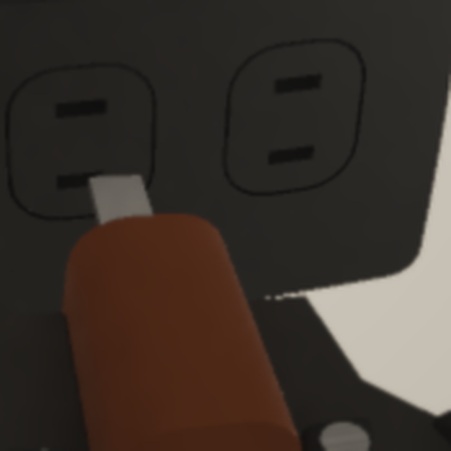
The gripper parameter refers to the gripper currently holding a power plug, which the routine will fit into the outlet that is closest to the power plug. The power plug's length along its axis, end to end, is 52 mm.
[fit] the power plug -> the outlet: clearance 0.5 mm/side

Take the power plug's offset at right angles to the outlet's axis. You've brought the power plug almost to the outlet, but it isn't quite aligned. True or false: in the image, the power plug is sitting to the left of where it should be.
False
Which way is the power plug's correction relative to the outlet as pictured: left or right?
Left
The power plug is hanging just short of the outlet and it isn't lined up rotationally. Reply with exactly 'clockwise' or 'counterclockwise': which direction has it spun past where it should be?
clockwise
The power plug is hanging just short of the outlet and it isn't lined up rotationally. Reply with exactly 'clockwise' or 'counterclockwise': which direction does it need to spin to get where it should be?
counterclockwise
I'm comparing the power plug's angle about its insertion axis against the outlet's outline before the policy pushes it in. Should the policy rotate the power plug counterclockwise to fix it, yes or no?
Yes.
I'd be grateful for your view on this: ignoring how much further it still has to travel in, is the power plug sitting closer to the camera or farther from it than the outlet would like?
closer
